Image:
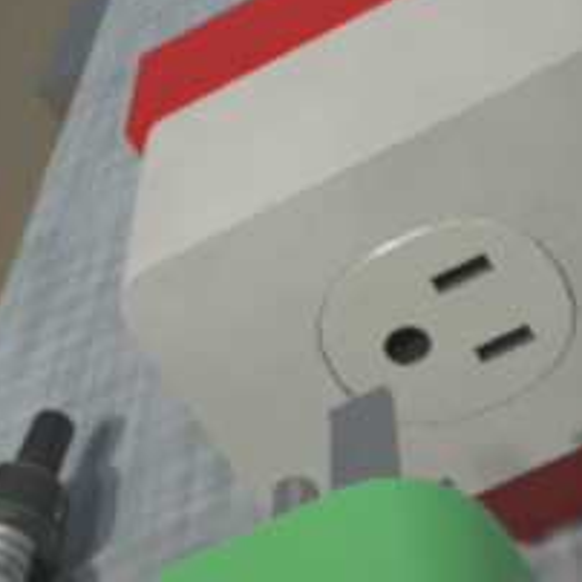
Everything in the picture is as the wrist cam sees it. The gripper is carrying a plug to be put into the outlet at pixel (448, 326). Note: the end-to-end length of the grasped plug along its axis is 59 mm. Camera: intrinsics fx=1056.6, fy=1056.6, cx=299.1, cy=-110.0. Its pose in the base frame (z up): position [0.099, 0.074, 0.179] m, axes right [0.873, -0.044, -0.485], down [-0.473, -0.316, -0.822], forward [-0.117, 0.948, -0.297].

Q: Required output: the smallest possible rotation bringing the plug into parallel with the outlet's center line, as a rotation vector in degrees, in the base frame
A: [4, 0, 2]
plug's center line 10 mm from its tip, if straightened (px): (357,560)
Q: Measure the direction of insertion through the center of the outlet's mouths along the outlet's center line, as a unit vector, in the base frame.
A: [0.00, 1.00, 0.00]
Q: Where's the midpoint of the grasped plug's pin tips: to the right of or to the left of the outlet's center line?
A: left
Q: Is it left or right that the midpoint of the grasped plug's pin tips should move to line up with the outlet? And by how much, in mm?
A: right, 13.8 mm
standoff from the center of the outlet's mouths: 29.6 mm
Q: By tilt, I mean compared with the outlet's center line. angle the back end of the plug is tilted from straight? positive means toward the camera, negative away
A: +3°
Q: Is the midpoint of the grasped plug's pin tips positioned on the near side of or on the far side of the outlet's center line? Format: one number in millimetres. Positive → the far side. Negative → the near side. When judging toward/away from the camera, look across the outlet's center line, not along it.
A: -11.9
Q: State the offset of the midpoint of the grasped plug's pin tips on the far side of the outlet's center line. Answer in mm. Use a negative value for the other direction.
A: -11.9
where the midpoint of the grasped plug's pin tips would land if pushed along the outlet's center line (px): (326,270)
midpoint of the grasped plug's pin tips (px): (347,467)
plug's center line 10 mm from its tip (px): (350,556)
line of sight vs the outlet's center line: 42°
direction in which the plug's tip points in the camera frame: [0.02, -0.27, 0.96]
